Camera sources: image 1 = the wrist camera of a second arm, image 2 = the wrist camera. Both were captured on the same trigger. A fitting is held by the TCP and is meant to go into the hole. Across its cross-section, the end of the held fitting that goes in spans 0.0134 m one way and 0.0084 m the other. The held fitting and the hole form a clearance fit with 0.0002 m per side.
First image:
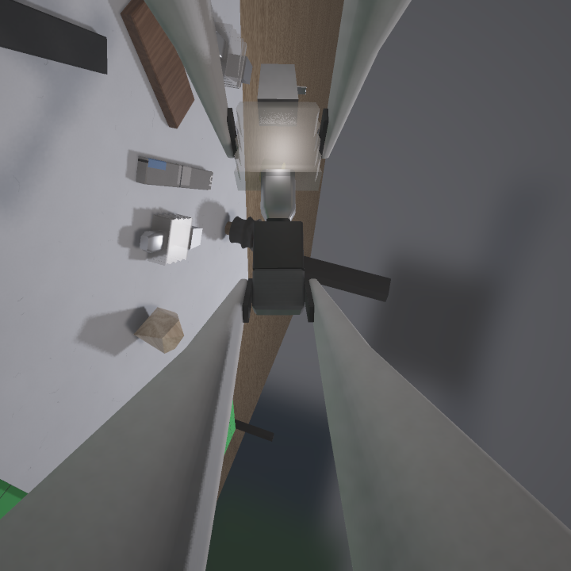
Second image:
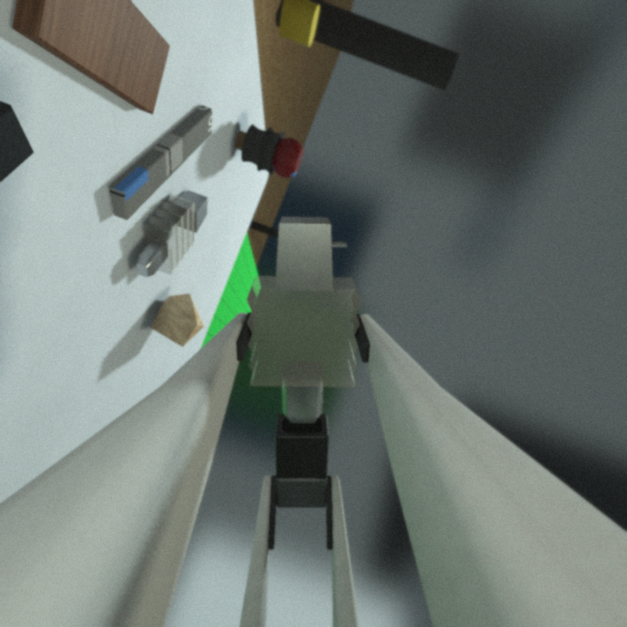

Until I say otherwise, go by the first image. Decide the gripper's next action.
It's lined up and straight, so push it straight in.

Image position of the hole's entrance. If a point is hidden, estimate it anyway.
(278, 228)

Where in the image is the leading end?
(278, 221)

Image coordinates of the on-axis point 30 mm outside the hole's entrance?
(278, 159)

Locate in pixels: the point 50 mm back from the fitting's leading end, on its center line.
(277, 112)

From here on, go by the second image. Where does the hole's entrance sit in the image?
(302, 424)

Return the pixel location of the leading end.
(302, 418)

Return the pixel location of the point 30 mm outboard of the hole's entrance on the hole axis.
(303, 348)

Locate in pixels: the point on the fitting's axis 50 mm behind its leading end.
(304, 280)

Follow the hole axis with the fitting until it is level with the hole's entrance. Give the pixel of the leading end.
(302, 424)

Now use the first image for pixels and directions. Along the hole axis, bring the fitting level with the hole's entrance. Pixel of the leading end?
(278, 228)

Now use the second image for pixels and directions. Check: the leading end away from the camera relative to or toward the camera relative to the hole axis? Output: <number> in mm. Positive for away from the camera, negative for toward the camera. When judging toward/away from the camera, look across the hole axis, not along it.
0
